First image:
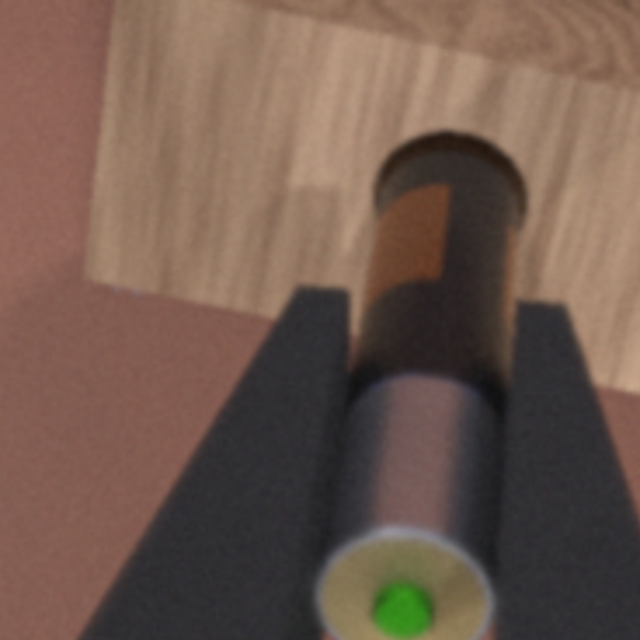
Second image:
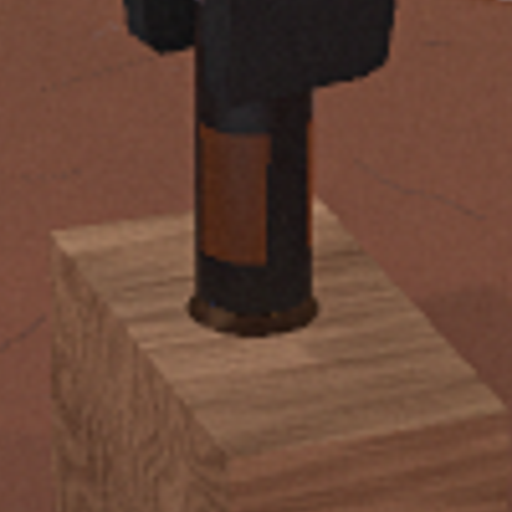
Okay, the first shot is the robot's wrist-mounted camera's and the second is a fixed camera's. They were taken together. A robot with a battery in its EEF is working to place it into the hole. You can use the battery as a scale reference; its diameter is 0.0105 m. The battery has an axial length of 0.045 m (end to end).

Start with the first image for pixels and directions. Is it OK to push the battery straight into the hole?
Yes. It's lined up and straight, so guide it straight in.
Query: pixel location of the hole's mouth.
(450, 200)
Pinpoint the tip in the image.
(449, 211)
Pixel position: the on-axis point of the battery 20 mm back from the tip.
(431, 364)
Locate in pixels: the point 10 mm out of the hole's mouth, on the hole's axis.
(442, 272)
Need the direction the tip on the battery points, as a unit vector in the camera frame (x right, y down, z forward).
[0.04, -0.61, 0.79]
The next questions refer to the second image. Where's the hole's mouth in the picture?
(253, 307)
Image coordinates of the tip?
(254, 291)
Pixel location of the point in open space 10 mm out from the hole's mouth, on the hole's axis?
(254, 205)
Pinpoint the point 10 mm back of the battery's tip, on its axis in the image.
(254, 189)
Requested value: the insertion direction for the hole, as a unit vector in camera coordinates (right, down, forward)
[-0.03, 0.88, 0.48]
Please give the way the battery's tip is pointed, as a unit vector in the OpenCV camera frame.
[-0.02, 0.87, 0.48]
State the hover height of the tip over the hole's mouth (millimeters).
2 mm
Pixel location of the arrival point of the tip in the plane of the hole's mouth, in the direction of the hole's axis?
(253, 307)
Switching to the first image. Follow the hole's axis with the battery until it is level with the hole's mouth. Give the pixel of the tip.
(450, 201)
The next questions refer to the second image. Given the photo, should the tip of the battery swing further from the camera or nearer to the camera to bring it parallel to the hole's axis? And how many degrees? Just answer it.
0°
